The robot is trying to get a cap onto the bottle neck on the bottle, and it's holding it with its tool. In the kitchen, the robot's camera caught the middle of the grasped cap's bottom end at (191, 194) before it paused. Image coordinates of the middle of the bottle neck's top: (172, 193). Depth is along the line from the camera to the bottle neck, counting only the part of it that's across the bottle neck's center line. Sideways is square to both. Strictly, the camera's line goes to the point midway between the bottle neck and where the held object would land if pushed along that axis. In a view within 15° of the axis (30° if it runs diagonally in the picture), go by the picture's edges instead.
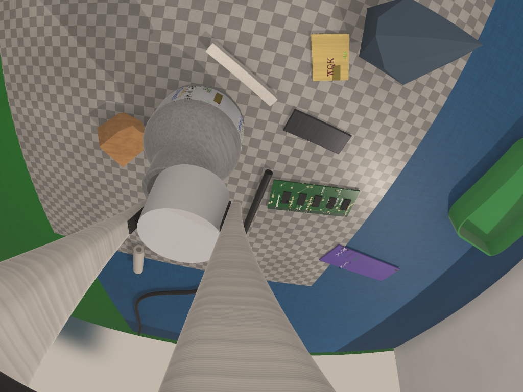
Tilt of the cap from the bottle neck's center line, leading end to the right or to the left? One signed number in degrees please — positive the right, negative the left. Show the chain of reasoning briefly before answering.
Leading end at (191, 194)
20 mm back along its center line: (183, 224)
If it were straight, that would be at (182, 224)
The difference has a component of 0.3 px to the right
At about 2.1 px/mm, that's 0.3 / 2.1 = 0.1 mm
Its rear end leans asin(0.1 / 20) = 0° that way
So: 0
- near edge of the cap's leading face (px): (201, 167)
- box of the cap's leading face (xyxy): [154, 164, 229, 220]
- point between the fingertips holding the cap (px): (190, 205)
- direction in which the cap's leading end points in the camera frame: [0.02, -0.70, 0.72]
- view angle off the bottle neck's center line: 47 degrees

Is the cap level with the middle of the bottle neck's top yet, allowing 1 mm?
yes
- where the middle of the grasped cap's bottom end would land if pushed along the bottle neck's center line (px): (191, 194)
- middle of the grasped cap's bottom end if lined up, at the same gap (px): (172, 194)
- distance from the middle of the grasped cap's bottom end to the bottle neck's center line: 10.5 mm
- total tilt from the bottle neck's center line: 1 degree
